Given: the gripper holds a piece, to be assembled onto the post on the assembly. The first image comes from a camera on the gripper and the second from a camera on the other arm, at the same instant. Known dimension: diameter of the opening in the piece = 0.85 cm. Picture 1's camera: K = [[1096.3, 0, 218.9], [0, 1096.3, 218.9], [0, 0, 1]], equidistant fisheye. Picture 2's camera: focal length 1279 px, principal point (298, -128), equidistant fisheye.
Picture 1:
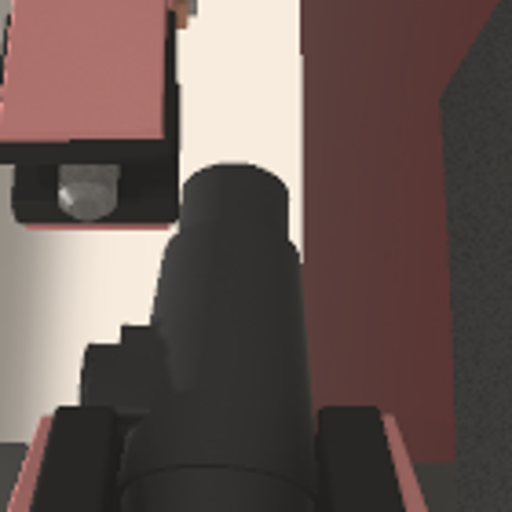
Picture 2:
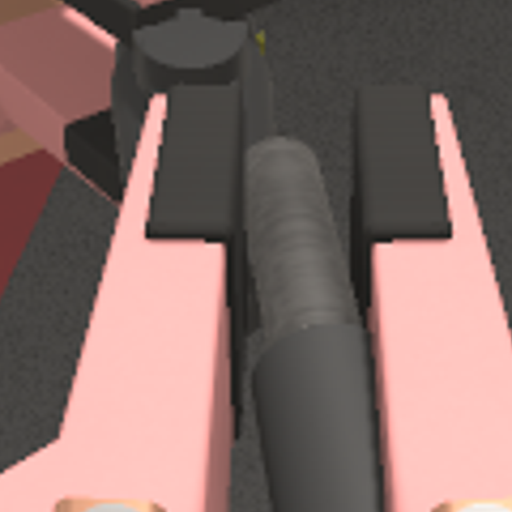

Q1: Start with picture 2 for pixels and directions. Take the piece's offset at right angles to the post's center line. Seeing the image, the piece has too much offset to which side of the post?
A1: The left

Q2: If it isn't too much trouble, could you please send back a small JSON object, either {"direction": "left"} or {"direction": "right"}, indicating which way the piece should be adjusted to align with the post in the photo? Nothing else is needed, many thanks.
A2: {"direction": "right"}

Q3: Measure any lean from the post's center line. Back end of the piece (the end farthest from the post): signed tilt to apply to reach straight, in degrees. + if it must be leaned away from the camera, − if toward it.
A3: 3°

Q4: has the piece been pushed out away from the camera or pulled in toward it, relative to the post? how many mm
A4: pushed out away from the camera, 20 mm

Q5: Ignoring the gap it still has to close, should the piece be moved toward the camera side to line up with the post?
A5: Yes

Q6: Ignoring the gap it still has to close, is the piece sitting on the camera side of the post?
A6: No
